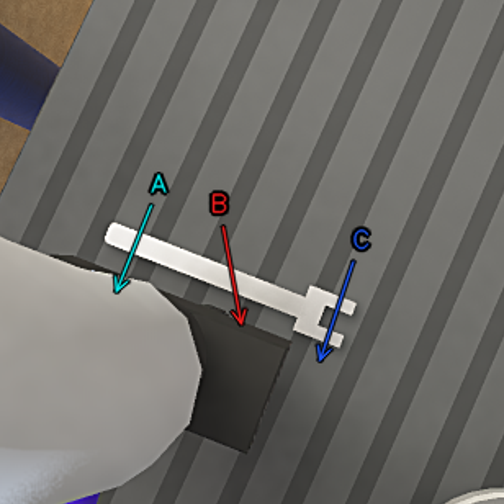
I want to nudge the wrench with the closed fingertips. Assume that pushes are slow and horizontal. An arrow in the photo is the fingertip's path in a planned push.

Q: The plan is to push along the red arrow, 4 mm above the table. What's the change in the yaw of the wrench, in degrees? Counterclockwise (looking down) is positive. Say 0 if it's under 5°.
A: 24
